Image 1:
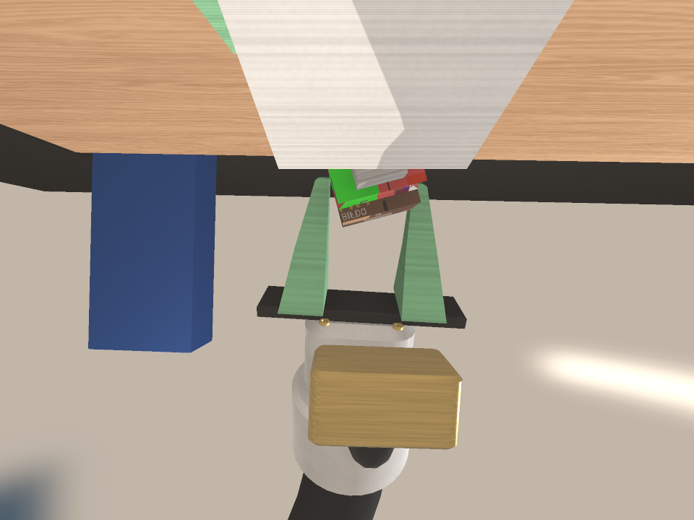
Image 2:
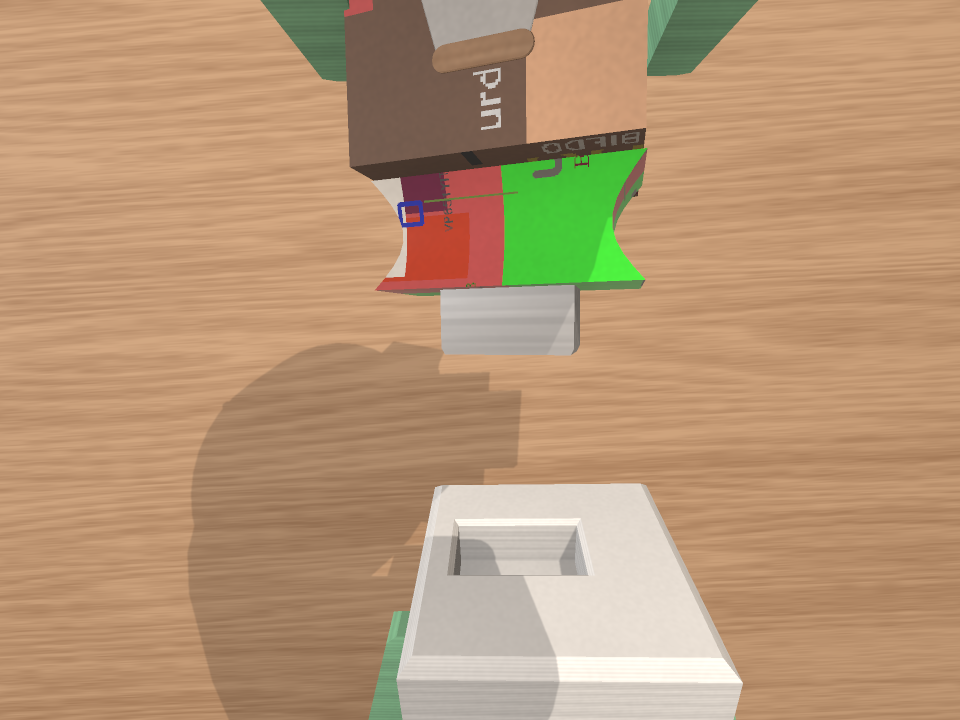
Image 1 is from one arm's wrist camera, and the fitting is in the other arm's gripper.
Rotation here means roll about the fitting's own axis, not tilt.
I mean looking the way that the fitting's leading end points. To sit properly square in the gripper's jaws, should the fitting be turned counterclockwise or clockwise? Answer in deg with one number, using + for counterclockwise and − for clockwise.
+18
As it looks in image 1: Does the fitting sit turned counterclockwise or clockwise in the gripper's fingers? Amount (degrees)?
counterclockwise, 18°
